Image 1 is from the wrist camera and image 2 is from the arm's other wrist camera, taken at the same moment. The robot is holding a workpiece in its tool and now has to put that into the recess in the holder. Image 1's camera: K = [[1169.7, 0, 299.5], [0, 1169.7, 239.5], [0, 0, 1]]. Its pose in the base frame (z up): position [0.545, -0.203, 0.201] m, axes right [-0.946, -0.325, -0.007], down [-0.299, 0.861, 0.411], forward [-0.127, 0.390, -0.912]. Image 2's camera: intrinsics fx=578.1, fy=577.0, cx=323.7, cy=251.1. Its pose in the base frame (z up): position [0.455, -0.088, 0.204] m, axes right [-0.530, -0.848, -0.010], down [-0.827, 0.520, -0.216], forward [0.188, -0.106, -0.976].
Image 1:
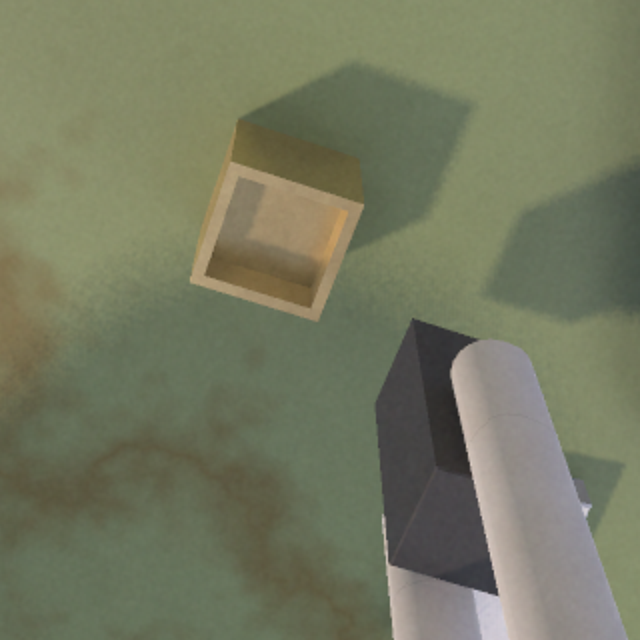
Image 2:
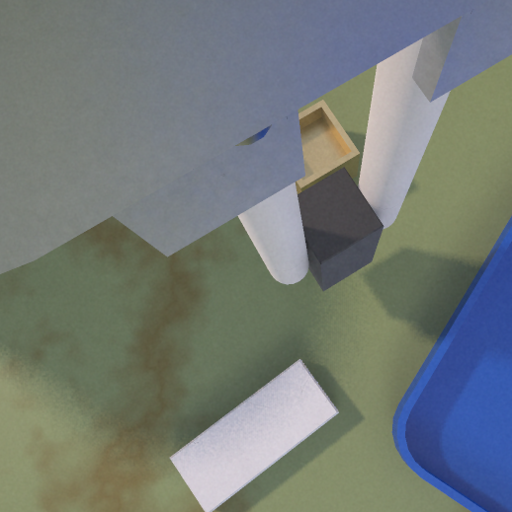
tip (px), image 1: [441, 375]
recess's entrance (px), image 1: [275, 244]
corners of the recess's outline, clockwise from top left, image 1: [238, 176], [348, 211], [310, 308], [204, 275]
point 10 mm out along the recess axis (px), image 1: [273, 270]
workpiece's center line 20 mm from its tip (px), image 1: [453, 439]
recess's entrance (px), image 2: [312, 143]
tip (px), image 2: [332, 253]
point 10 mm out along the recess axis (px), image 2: [311, 130]
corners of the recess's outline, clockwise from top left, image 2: [273, 134], [321, 106], [351, 151], [302, 180]
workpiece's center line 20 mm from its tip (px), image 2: [332, 238]
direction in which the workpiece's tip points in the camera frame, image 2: [0.01, 0.22, 0.98]
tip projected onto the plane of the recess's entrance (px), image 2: [332, 253]
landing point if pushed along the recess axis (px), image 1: [441, 375]
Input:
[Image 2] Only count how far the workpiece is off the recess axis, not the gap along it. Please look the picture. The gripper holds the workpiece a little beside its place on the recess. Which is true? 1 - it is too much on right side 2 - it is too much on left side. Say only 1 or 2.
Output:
1
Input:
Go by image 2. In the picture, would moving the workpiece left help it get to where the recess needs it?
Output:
Yes
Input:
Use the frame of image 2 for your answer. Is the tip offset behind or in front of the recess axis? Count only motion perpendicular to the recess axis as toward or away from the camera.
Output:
in front
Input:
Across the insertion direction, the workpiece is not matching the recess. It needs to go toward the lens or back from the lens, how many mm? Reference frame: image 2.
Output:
Back from the lens, 38 mm.
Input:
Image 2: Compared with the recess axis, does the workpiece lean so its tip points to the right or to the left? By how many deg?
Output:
0°
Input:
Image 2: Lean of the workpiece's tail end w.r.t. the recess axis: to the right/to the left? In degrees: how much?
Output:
0°
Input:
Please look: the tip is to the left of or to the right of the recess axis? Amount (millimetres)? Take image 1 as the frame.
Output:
right, 27 mm
